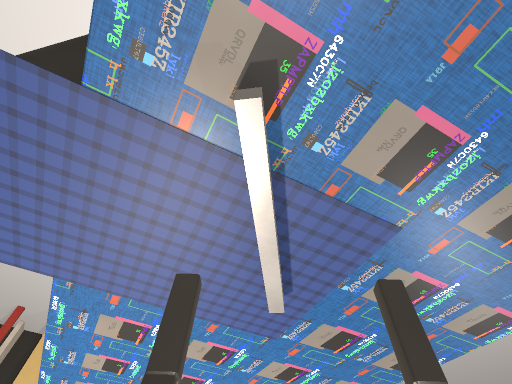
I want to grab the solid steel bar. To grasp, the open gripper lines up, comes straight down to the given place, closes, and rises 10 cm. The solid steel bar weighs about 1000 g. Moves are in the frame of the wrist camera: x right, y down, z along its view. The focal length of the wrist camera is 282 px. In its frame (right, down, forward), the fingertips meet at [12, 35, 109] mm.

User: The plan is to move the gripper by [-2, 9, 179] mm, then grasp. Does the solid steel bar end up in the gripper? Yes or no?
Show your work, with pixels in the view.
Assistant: Open fingertips: [233, 233] and [299, 235]
Their height above the table: 18 mm
Way in: clear.
The fingers overlap it by 6 mm from their tips.
Width at the pads: 19 mm
Once gripped, the pads press on it about 5° from head-on.
Weight: about 1000 g
Center of mass: [266, 228], 3 mm horizontally from the middle of where it's gripped
The pads can hold that.
Answer: Yes

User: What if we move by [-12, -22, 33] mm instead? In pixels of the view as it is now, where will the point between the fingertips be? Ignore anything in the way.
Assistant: [255, 216]

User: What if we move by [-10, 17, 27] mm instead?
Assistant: [261, 298]
